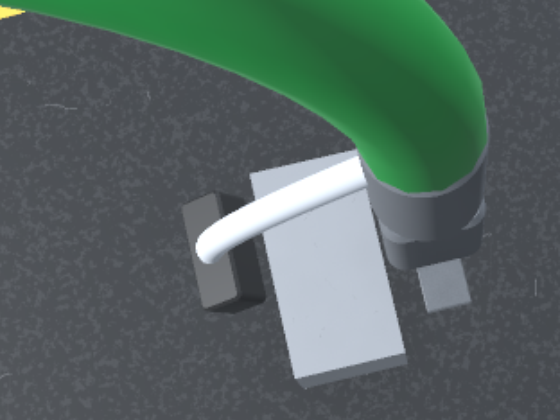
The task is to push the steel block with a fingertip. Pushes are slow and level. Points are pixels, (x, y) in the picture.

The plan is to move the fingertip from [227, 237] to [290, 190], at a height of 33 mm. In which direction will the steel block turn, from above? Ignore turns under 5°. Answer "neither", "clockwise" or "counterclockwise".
clockwise
